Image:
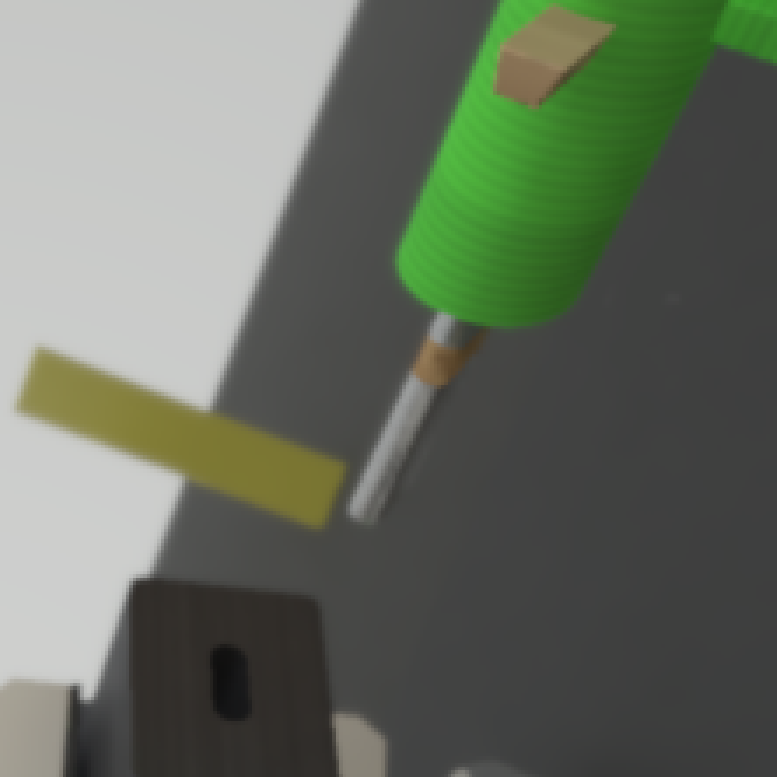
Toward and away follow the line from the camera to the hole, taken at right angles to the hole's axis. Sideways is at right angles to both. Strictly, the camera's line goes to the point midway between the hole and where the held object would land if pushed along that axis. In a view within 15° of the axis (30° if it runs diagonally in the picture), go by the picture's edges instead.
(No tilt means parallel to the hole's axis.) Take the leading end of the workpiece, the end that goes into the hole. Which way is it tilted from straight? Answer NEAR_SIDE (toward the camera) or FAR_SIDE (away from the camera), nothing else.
NEAR_SIDE
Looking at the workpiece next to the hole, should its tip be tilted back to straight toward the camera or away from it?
Its tip should be tilted back away from the camera.
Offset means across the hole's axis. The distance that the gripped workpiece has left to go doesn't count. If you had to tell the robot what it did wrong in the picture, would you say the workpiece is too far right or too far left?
I'd say it's too far right.
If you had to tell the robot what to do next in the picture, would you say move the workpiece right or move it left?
I'd say move it left.
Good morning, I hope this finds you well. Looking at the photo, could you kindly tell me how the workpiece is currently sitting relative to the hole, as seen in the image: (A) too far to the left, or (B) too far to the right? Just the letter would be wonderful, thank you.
B
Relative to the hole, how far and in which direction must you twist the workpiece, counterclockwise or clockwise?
Twist it 33° counterclockwise.
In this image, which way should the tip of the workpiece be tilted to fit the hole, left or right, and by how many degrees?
Left, 2 degrees
